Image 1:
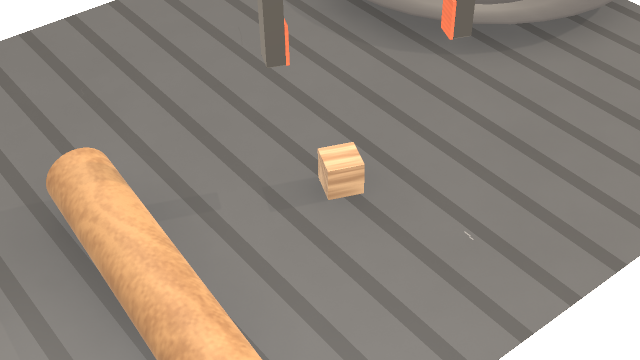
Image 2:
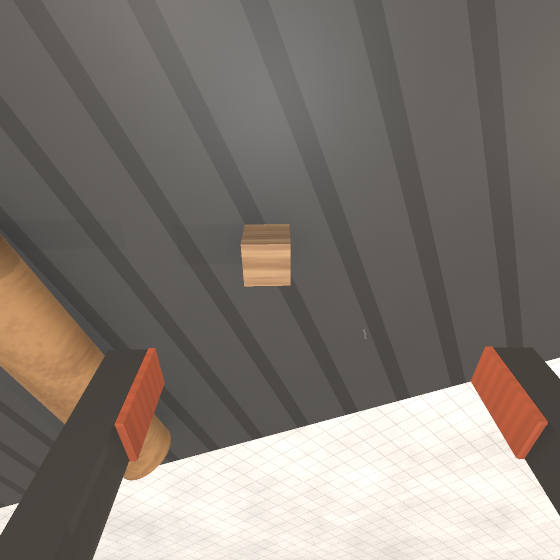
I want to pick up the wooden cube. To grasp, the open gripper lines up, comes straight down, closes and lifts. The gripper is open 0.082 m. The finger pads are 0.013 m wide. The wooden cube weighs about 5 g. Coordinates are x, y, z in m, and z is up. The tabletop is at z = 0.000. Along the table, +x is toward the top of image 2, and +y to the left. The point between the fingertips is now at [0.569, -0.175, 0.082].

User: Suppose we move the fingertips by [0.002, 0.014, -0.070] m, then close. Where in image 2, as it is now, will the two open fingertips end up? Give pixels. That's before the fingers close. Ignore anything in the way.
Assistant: [174, 239] and [367, 238]

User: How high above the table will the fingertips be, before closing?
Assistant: 0.012 m

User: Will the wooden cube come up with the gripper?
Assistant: Yes.

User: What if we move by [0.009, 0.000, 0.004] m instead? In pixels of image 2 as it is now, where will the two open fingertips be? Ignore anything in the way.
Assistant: [149, 350] and [495, 348]

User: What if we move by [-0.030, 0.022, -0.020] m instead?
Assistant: [130, 385] and [362, 383]

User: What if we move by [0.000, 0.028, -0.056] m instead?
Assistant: [129, 260] and [337, 258]
